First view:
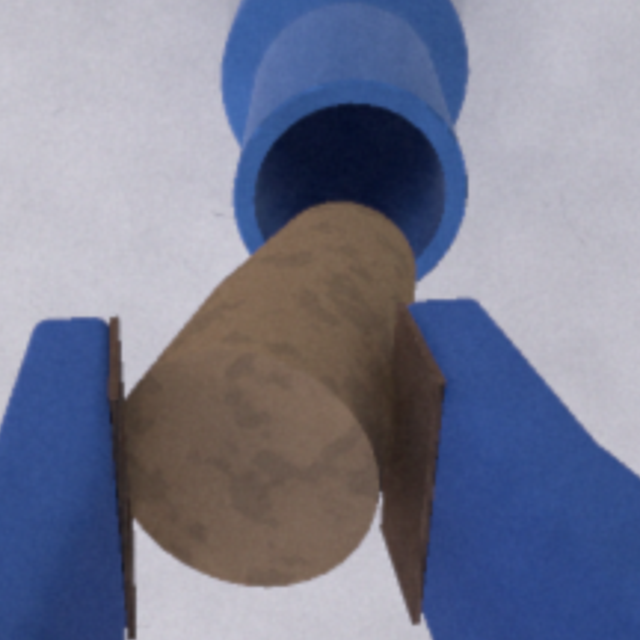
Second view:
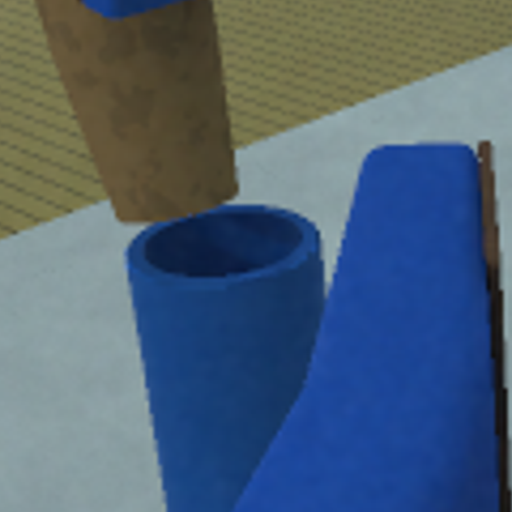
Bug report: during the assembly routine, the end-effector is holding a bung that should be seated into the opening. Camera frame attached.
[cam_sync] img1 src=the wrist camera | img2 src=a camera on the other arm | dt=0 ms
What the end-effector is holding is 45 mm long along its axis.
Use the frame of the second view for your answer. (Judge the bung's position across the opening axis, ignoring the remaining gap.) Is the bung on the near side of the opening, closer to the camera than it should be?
Yes
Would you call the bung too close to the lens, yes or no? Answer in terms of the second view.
Yes
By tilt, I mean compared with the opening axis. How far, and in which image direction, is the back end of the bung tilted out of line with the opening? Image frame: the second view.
6° to the left
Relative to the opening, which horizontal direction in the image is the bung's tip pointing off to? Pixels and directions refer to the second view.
Right
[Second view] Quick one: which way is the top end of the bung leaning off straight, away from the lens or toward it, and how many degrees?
Away from the lens, 10°
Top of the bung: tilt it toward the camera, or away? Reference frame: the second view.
Toward
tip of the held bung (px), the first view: (342, 273)
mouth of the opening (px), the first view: (348, 199)
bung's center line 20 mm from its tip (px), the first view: (304, 348)
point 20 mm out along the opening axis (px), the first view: (351, 264)
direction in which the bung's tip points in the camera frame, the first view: [0.30, -0.52, 0.80]
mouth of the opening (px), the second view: (223, 242)
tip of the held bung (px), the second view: (178, 204)
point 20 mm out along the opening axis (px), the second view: (205, 107)
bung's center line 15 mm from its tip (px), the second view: (150, 97)
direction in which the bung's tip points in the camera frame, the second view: [0.18, 0.92, 0.36]
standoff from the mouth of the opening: 7.8 mm
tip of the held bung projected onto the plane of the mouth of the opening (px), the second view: (185, 255)
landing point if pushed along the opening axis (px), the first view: (341, 249)
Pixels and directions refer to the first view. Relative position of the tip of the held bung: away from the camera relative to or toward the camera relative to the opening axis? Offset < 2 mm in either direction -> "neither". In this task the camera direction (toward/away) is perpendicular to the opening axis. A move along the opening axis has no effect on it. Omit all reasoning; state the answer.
away
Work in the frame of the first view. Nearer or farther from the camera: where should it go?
nearer
